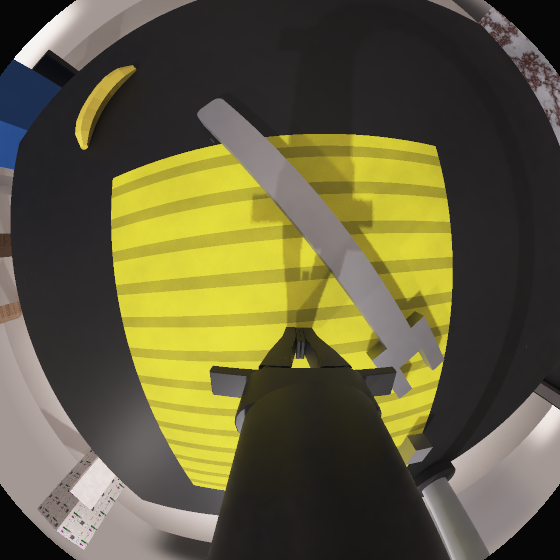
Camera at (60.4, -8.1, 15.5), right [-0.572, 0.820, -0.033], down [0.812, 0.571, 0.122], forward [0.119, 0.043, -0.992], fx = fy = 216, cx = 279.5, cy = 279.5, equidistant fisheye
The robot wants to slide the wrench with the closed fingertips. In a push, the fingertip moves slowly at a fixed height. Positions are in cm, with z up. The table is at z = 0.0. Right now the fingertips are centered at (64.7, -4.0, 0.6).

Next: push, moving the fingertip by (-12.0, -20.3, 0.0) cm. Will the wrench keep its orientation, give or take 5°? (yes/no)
yes
